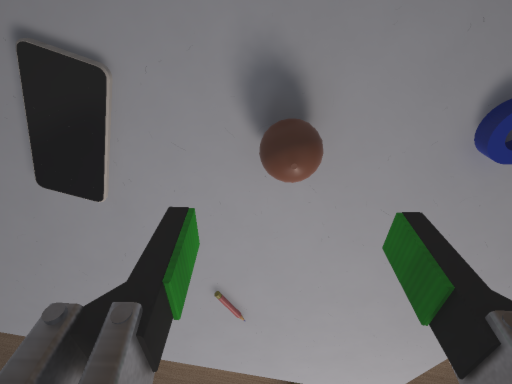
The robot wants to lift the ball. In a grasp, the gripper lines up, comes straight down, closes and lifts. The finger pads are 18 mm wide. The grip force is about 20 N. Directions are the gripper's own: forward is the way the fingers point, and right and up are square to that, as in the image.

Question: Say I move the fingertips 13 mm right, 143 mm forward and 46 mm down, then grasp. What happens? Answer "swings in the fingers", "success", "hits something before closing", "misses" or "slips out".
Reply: success
